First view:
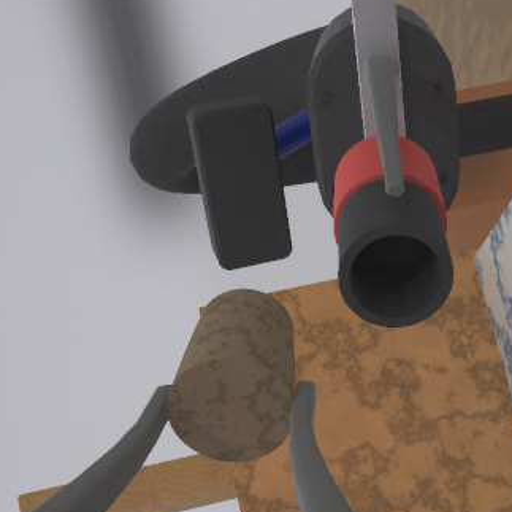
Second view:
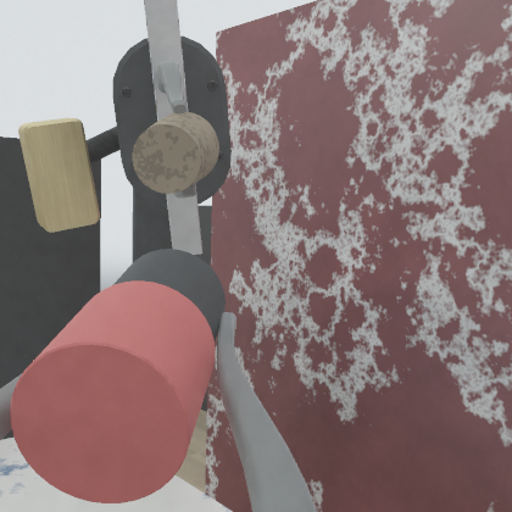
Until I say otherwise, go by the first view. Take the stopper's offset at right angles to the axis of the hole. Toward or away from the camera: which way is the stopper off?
Toward the camera
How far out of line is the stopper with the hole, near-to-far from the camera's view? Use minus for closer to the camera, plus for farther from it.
-1 mm
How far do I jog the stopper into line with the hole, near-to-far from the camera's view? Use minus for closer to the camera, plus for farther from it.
+1 mm
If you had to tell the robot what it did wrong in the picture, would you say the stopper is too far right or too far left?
I'd say it's too far left.
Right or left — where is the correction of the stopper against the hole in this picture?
Right
